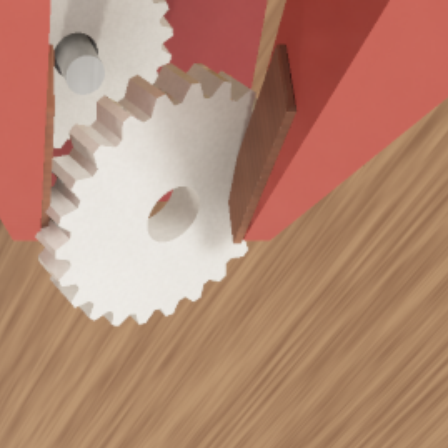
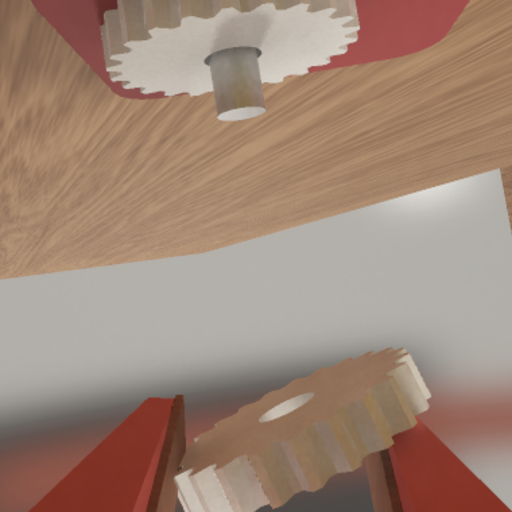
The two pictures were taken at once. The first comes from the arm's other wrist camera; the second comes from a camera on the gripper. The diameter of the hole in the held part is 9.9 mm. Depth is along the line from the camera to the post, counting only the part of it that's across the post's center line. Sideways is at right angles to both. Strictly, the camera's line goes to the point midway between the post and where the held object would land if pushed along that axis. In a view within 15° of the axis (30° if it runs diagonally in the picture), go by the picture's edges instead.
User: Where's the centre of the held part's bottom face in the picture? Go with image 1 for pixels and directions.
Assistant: (148, 193)
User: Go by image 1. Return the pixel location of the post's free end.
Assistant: (85, 75)
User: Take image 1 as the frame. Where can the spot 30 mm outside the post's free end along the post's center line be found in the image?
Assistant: (120, 145)
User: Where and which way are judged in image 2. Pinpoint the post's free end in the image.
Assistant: (241, 114)
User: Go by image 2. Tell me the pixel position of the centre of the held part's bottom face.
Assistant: (286, 407)
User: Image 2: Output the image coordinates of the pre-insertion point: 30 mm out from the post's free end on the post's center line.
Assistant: (268, 291)
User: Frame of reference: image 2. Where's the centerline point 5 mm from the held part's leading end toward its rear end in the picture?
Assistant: (300, 435)
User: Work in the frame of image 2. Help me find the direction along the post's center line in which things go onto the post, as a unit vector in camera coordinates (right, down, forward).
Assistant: [-0.15, -0.99, 0.08]
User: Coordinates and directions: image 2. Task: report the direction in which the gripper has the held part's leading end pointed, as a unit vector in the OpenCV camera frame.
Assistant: [-0.44, -0.89, 0.09]
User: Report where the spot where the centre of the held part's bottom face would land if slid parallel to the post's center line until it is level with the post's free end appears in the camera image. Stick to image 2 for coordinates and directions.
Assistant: (241, 112)
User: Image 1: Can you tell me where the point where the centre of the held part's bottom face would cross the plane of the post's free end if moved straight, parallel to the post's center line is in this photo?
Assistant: (85, 70)
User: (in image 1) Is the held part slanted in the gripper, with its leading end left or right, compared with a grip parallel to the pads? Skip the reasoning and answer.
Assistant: Left
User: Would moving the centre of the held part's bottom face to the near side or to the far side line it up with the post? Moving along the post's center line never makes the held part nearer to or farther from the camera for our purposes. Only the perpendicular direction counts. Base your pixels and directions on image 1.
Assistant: Far side
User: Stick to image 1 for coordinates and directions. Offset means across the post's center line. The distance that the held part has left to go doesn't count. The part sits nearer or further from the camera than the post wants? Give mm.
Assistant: Nearer, 1.0 mm.
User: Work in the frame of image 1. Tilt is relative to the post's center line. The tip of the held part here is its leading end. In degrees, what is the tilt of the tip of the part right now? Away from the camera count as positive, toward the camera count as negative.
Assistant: -9°
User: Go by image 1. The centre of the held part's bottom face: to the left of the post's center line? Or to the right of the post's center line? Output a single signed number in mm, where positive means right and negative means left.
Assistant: 0.5
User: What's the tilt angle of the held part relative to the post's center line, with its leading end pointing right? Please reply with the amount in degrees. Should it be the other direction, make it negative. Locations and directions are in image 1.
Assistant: -15
